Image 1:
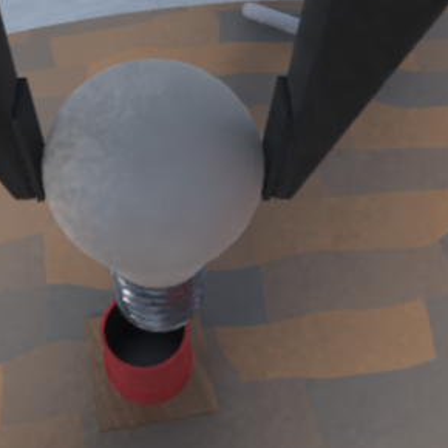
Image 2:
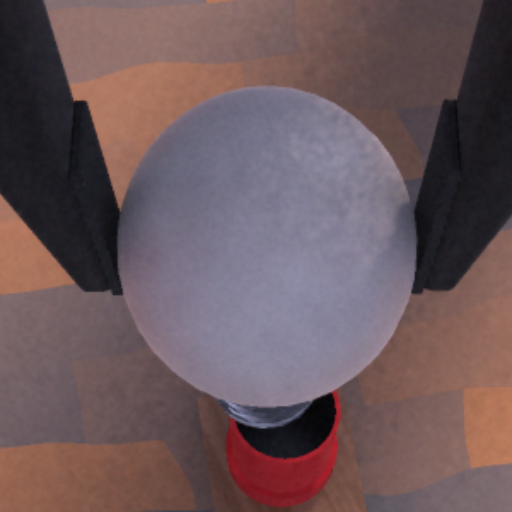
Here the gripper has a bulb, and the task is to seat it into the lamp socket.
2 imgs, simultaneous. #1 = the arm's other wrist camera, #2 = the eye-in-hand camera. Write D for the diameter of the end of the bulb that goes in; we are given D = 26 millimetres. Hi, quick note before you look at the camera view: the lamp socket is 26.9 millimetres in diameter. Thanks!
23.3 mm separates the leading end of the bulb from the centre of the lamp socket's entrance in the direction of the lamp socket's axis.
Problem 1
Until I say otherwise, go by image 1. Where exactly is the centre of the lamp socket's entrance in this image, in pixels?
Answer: (144, 328)
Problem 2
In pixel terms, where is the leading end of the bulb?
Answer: (160, 294)
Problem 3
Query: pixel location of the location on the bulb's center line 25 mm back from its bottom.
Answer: (157, 246)
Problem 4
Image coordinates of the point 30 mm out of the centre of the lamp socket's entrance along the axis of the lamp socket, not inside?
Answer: (139, 289)
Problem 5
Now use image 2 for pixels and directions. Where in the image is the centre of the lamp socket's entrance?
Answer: (285, 410)
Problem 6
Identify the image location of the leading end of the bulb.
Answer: (263, 377)
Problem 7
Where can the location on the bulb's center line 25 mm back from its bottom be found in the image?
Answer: (264, 333)
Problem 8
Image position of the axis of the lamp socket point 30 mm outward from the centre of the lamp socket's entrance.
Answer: (289, 358)
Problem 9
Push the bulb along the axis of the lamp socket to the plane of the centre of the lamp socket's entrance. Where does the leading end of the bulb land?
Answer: (262, 414)
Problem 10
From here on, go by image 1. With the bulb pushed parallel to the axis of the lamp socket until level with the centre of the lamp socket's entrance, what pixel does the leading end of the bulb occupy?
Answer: (162, 324)
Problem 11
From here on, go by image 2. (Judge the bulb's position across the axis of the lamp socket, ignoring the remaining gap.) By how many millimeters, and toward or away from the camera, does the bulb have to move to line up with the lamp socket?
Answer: 1.7 mm away from the camera.
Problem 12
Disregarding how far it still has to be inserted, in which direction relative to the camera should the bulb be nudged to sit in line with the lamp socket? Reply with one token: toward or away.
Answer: away
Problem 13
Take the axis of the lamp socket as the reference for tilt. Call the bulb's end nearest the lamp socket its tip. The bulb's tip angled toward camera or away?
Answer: away
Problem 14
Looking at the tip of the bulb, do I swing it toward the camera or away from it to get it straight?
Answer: Toward
